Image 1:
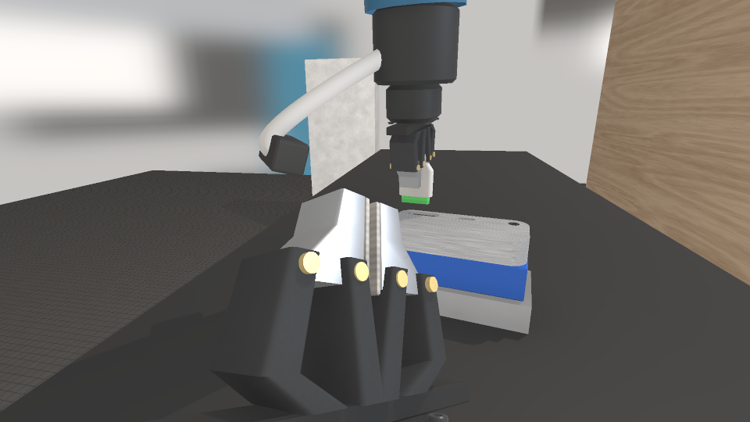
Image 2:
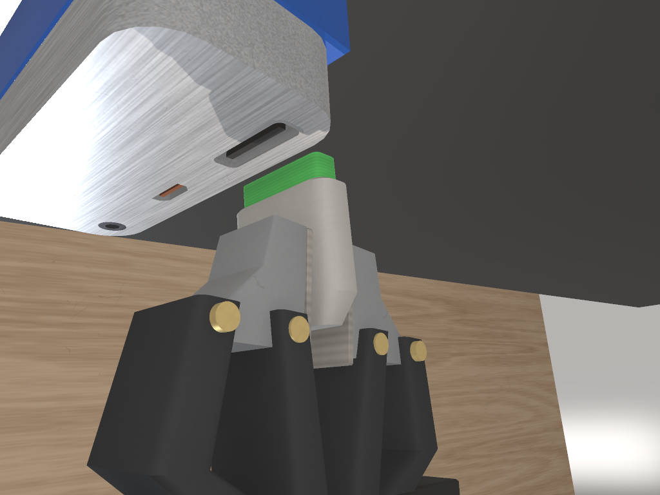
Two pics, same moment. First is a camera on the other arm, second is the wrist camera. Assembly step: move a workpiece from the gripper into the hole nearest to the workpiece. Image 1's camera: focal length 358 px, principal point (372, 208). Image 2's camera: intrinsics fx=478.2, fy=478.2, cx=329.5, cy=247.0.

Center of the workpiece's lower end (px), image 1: (415, 202)
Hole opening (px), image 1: (423, 214)
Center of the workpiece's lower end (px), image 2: (286, 173)
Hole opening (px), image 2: (254, 147)
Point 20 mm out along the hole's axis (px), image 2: (255, 224)
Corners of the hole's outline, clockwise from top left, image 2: (210, 160), (278, 120), (302, 132), (234, 169)
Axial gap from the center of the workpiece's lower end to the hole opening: 9 mm
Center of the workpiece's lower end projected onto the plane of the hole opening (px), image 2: (285, 136)
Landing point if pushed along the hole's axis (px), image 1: (415, 212)

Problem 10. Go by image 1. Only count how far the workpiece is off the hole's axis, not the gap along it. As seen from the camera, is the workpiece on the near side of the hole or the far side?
far

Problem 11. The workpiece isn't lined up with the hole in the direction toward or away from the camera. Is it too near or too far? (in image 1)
Too far

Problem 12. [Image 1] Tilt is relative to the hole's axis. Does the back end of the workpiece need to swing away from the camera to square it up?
No
